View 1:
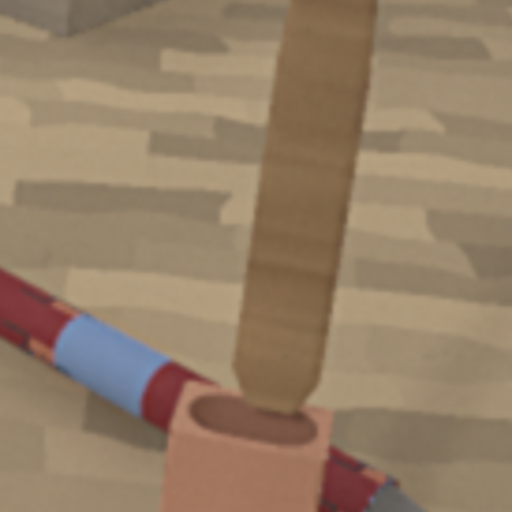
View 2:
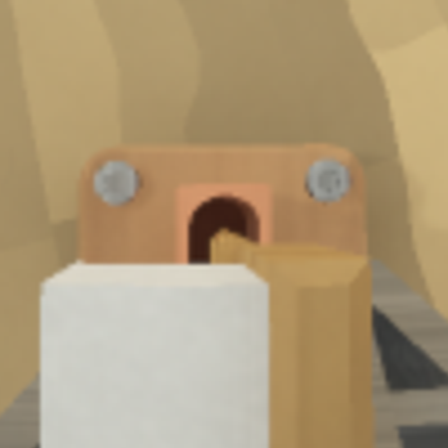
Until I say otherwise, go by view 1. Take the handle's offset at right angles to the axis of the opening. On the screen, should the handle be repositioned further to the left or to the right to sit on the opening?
It should be repositioned further to the left.
